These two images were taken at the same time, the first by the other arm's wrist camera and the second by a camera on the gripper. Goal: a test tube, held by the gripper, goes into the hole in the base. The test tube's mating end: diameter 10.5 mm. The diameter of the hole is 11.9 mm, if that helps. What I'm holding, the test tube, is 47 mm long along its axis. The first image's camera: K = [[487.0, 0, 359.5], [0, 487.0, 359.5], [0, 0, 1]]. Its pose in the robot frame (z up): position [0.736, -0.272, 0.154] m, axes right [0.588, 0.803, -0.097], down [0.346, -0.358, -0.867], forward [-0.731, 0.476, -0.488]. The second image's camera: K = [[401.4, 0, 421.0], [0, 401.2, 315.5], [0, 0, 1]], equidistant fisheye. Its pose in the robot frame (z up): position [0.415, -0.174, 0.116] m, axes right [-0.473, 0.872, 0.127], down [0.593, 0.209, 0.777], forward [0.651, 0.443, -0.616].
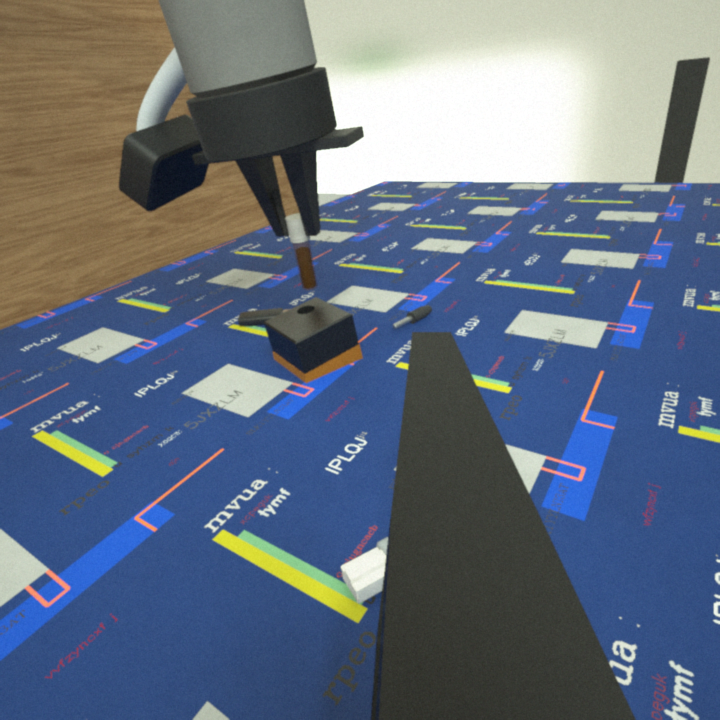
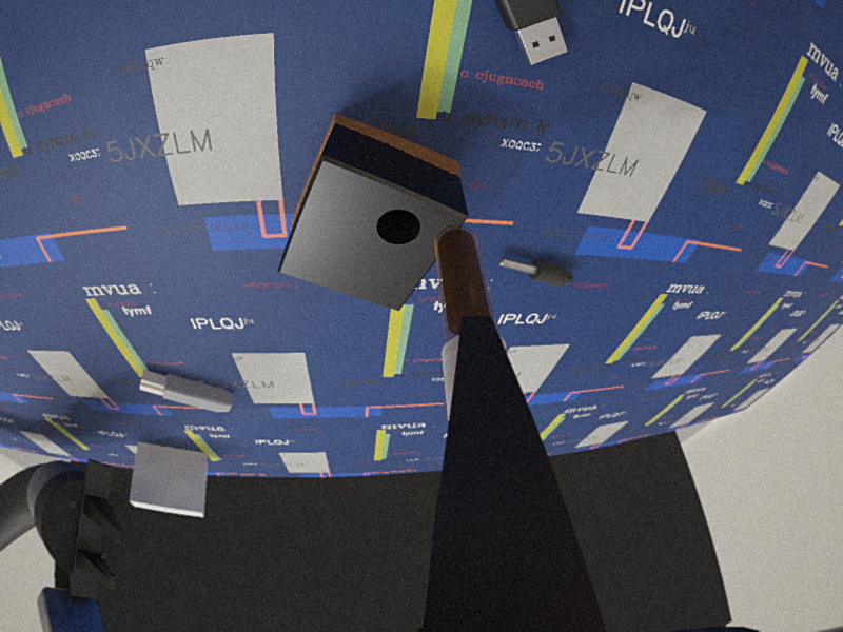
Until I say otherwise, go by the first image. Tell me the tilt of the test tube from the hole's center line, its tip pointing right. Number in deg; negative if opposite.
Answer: -3.1
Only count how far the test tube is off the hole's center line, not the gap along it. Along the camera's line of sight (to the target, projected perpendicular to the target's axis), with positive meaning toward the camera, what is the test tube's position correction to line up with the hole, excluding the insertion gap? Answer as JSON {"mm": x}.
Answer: {"mm": 13}
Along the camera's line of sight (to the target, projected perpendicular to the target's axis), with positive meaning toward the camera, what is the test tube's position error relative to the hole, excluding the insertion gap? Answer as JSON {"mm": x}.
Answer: {"mm": -13}
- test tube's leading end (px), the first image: (310, 287)
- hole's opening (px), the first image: (305, 309)
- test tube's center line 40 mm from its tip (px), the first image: (298, 228)
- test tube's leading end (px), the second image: (455, 239)
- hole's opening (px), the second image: (398, 227)
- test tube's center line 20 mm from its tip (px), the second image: (465, 300)
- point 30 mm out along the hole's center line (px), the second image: (397, 310)
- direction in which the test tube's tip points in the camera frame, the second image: [-0.05, -0.78, 0.62]
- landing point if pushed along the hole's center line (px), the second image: (452, 218)
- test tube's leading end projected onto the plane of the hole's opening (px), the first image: (313, 299)
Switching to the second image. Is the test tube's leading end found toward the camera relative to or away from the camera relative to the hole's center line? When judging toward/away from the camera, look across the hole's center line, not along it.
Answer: toward
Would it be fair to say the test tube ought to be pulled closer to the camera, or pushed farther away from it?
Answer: pushed
